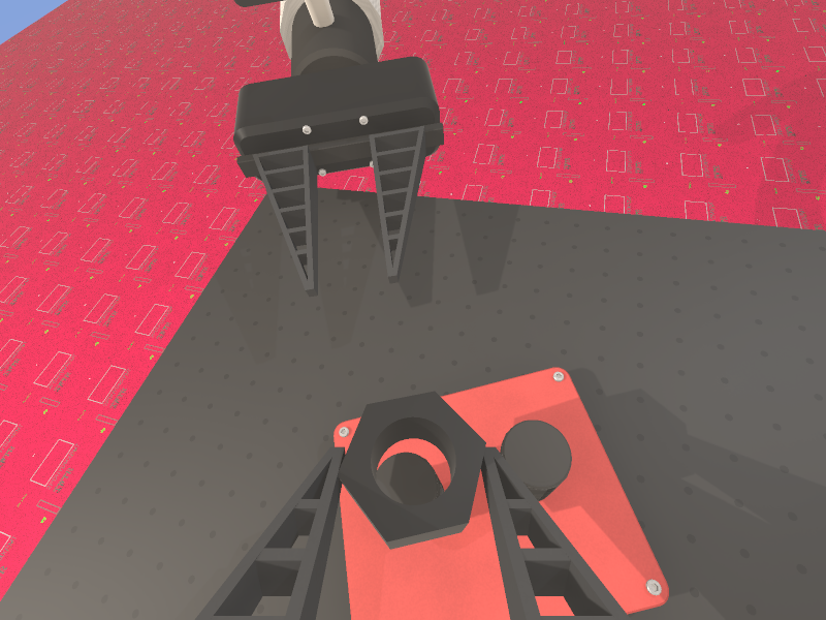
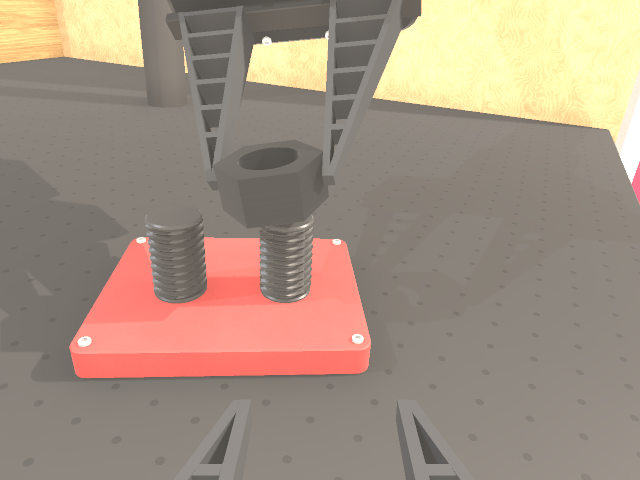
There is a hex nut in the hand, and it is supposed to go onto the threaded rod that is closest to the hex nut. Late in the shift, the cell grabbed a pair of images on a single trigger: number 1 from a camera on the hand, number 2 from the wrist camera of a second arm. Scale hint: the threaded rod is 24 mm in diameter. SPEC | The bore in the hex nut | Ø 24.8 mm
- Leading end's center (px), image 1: (413, 475)

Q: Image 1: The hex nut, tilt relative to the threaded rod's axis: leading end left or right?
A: Left

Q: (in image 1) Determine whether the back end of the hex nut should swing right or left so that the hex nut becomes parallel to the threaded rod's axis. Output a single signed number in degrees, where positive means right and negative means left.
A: -8
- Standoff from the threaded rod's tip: 6.3 mm
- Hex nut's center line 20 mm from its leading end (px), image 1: (413, 458)

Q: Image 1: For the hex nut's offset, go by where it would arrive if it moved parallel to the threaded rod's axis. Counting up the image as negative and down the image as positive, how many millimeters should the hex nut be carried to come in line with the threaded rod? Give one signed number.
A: +2.3 mm
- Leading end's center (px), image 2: (276, 204)
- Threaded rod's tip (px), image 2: (286, 216)
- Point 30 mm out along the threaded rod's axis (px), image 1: (386, 469)
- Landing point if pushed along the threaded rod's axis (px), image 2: (276, 217)

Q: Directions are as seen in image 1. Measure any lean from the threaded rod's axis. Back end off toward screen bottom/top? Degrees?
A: Toward screen top, 4°

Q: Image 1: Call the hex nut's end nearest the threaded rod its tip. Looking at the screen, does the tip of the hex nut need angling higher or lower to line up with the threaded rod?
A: Higher
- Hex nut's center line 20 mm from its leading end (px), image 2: (268, 159)
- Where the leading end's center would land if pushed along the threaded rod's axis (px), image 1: (416, 479)
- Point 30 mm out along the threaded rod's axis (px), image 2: (288, 148)

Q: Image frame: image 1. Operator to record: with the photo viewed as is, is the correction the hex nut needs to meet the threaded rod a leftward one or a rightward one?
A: Leftward

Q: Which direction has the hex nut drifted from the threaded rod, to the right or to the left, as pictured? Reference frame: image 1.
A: It has drifted to the right.
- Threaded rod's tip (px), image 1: (404, 486)
